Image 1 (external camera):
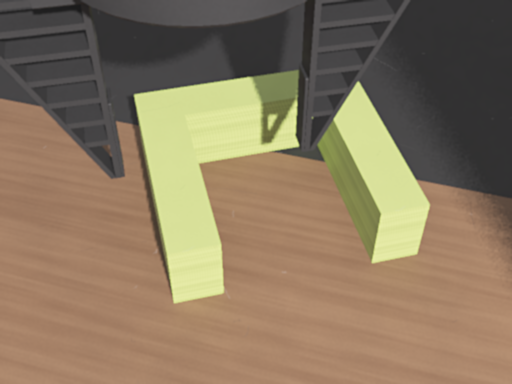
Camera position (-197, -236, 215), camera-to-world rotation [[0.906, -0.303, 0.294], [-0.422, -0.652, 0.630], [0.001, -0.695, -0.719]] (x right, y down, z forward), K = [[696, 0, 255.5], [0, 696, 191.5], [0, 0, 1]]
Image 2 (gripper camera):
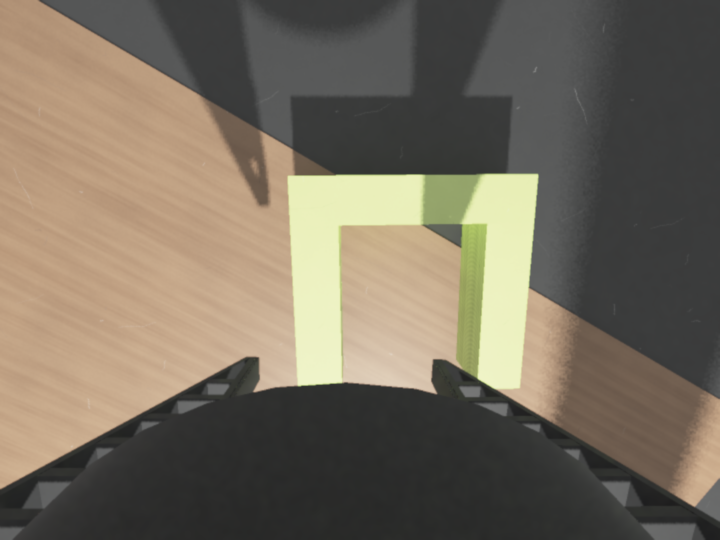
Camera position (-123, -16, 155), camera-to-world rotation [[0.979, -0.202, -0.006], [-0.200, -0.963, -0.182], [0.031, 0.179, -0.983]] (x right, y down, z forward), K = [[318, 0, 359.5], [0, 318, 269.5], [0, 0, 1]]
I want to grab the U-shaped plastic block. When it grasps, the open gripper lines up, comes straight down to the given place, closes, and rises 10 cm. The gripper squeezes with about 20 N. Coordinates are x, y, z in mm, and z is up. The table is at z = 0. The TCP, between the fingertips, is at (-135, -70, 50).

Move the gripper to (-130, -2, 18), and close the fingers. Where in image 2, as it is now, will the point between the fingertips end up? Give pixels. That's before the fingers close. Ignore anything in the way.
(325, 180)

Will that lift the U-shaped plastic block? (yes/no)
no
